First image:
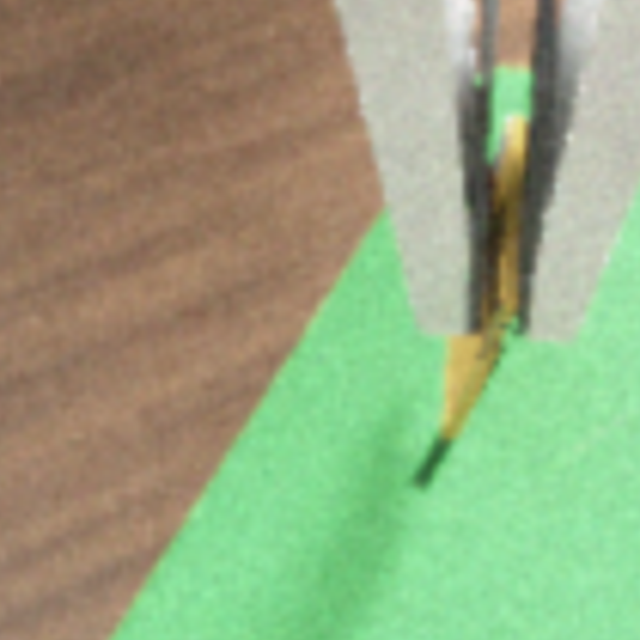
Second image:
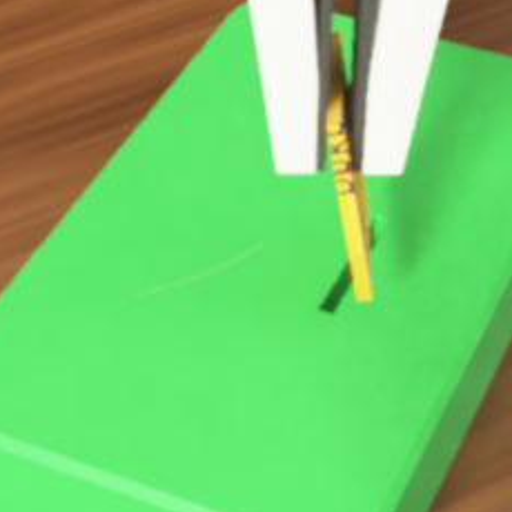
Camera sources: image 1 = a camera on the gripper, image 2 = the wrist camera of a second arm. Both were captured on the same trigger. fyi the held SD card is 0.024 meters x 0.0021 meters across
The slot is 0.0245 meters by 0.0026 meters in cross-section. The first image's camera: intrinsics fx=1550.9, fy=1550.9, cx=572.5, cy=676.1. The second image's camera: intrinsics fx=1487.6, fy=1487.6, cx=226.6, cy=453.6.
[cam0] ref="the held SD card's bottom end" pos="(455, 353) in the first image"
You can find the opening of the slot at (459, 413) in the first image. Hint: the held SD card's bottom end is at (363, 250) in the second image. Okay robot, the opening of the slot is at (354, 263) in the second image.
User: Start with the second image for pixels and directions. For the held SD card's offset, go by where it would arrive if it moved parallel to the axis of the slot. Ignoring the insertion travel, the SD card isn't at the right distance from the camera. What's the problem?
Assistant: It's too close to the camera.
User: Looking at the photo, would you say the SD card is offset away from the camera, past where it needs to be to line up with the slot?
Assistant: No
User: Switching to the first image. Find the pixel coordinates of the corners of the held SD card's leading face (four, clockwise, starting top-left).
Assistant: (452, 270), (468, 273), (458, 440), (441, 437)
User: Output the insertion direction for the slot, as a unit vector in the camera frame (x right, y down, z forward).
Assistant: [-0.09, 0.37, 0.93]
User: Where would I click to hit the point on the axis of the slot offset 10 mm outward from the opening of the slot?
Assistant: (461, 371)
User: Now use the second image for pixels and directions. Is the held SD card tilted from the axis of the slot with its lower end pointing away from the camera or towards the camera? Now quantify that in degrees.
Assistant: towards, 2.5 deg
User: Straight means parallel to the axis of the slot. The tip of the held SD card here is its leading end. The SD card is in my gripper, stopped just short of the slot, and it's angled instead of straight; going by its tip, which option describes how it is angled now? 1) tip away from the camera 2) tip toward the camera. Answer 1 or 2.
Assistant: 2
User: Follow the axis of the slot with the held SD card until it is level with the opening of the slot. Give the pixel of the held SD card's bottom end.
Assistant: (360, 282)
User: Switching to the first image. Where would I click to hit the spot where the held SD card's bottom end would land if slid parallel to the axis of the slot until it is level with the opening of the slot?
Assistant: (454, 382)
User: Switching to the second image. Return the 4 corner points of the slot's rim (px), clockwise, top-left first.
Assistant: (375, 215), (389, 220), (333, 313), (317, 309)
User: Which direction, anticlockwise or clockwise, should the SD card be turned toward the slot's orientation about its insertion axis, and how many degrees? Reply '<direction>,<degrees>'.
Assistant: clockwise,23.3
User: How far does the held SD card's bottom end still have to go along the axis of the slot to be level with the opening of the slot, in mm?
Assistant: 7 mm
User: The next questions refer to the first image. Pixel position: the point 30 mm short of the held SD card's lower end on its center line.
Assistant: (509, 219)
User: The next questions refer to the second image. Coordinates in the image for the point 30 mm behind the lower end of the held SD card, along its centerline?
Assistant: (335, 87)
